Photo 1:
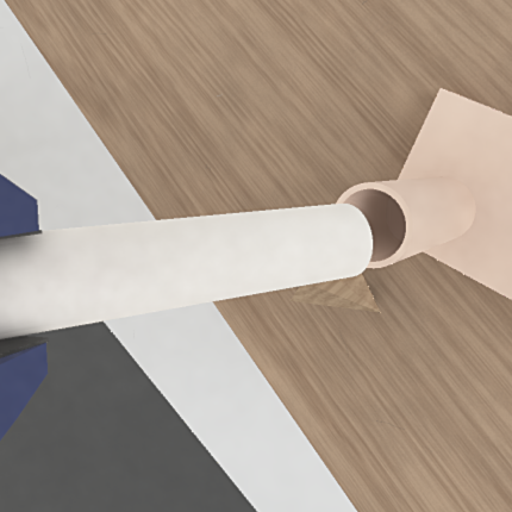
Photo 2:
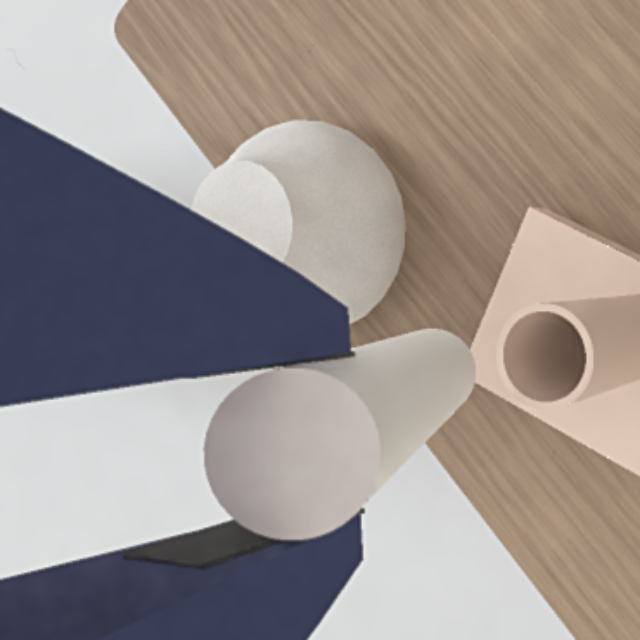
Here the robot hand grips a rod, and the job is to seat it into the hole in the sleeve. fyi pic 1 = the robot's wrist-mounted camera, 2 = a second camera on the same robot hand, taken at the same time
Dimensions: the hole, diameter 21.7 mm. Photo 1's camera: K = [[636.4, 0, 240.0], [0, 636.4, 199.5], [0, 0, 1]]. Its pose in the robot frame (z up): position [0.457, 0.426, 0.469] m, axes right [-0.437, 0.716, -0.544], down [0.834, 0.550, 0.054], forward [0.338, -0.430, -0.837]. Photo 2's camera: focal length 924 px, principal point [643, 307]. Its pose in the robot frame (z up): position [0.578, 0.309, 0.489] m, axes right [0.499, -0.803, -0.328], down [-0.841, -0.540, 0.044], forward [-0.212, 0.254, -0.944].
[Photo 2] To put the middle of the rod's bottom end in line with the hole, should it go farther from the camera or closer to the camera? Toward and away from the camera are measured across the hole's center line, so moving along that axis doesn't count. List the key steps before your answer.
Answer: Photo 2: leading end at [431, 372], hole at [543, 356]
Photo 1: leading end at [346, 240], hole at [370, 225]
Let g be the gap along the axis, d the offset away from photo 2's camera, and s the offset downward in photo 2
s ≈ -1.7 mm
In photo 2 it looks 22.7 mm out along the axis: 0.44 g + 0.9 d + 0.01 s = 22.7
In photo 1 it looks 6.5 mm out along the axis: 0.38 g - 0.93 d - 0.04 s = 6.5
Solving: g = 35.8 mm, d = 7.7 mm
So: Closer
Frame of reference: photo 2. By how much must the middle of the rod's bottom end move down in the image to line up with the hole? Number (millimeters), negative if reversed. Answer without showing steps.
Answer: 1.7
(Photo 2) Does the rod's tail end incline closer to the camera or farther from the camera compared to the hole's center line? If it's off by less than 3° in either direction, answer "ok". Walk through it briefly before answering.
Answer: If it were straight, the rod would be seen about 33° from end-on
It's seen about 10° from end-on
Its tail end leans 33 - 10 = 23° closer to the camera, so its leading end points farther from the camera
So: Closer
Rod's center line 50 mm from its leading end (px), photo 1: [159, 265]
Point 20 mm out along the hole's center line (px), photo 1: [342, 231]
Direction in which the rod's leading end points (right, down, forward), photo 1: [0.83, -0.06, 0.55]
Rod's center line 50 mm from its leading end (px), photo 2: [380, 402]
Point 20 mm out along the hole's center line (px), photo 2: [504, 365]
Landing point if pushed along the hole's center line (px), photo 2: [513, 355]
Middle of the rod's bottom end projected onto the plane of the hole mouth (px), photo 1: [396, 226]
